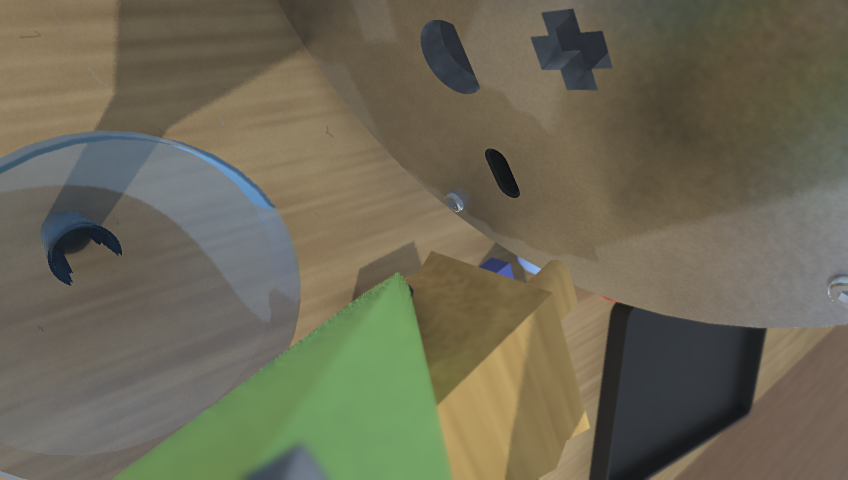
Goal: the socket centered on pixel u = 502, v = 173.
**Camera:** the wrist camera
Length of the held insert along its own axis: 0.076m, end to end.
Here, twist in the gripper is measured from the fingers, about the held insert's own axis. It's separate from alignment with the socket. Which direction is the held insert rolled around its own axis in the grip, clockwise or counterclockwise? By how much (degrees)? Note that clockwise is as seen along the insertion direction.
clockwise, 24 degrees

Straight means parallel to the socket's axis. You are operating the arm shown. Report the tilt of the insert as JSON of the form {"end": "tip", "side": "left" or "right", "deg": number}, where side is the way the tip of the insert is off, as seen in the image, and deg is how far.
{"end": "tip", "side": "right", "deg": 5}

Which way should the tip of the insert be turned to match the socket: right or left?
Left

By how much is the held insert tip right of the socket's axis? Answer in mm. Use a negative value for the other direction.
29.8
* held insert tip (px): (564, 282)
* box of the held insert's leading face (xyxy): [551, 259, 576, 304]
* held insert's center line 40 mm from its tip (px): (450, 394)
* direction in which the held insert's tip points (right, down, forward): [0.70, -0.55, 0.45]
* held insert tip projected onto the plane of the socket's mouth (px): (598, 241)
